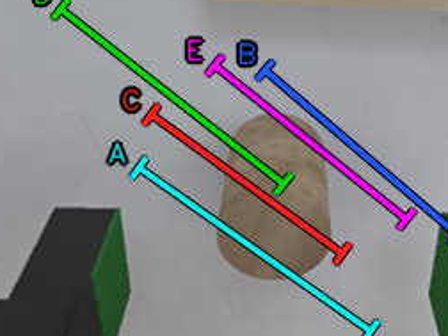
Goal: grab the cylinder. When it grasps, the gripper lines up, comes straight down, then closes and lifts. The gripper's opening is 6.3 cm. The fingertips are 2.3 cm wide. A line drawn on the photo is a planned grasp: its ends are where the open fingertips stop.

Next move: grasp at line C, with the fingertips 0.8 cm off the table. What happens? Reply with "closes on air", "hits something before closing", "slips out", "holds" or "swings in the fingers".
holds
